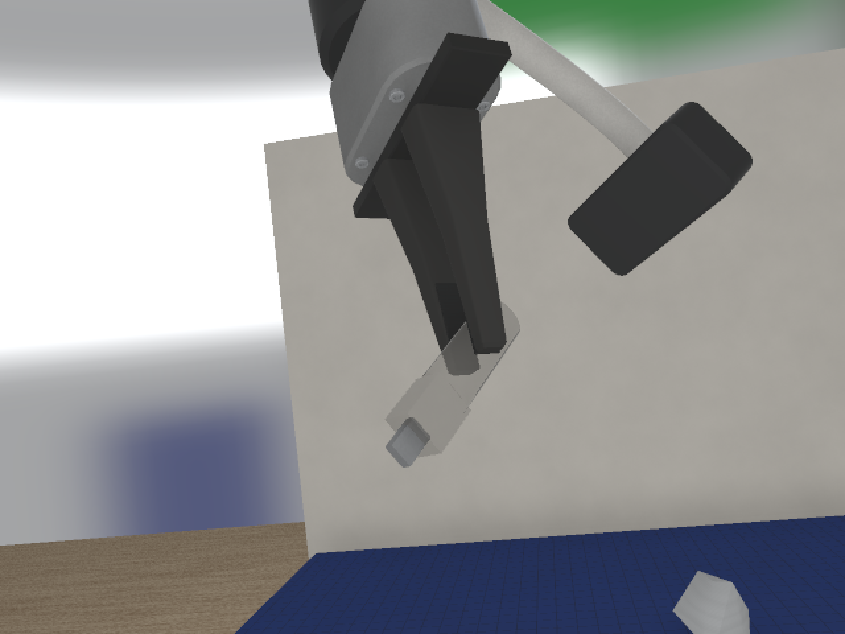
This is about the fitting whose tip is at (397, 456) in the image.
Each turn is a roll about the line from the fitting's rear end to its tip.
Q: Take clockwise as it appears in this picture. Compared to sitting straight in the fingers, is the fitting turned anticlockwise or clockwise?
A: Clockwise
